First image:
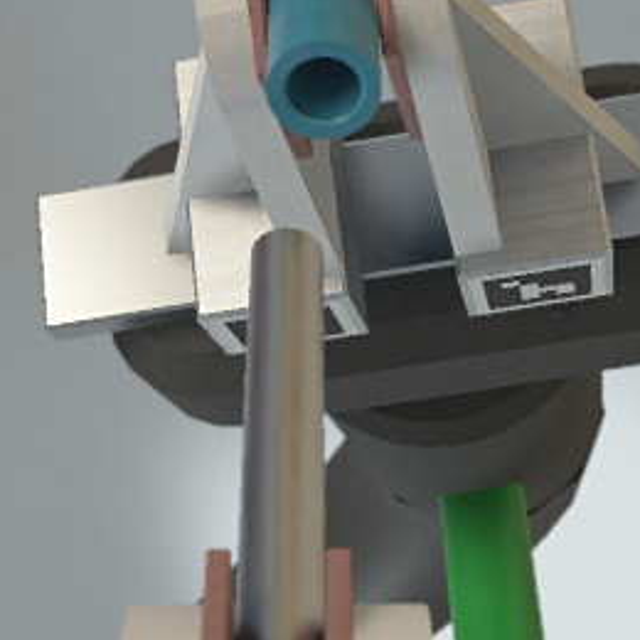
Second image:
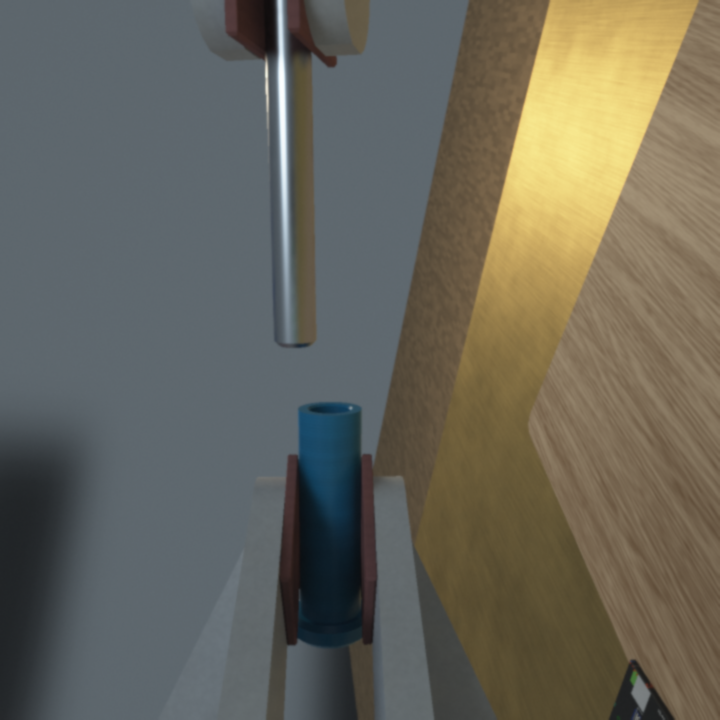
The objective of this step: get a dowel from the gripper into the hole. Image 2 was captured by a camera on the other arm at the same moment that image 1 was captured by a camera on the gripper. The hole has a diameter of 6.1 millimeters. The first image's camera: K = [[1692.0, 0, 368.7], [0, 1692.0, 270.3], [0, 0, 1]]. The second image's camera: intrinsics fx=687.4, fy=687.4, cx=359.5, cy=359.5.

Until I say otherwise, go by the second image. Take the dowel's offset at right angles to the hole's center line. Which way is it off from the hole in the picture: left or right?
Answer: Left
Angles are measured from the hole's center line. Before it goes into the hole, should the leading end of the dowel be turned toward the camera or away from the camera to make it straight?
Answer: toward
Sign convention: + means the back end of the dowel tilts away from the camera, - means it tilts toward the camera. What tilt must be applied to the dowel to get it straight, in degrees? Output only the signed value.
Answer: +2.8
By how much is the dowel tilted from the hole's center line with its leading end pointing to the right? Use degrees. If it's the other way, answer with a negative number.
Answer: 0.6
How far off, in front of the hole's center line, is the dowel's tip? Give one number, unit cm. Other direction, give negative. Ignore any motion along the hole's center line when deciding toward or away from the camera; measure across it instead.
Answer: 0.7
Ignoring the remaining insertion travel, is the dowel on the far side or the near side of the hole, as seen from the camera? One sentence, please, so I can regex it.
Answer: It is on the near side.
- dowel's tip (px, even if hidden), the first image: (287, 249)
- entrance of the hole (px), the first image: (323, 91)
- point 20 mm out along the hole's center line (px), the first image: (324, 241)
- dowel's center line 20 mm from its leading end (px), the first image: (283, 435)
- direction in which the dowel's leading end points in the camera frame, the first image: [-0.02, -0.66, 0.75]
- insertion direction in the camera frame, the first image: [-0.02, -0.62, 0.78]
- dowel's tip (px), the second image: (295, 345)
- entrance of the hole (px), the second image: (330, 408)
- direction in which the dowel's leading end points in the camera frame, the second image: [0.00, 0.98, 0.20]
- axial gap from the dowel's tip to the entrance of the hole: 1.0 cm
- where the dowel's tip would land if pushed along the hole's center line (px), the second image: (296, 420)
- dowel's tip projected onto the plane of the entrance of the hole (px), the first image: (288, 173)
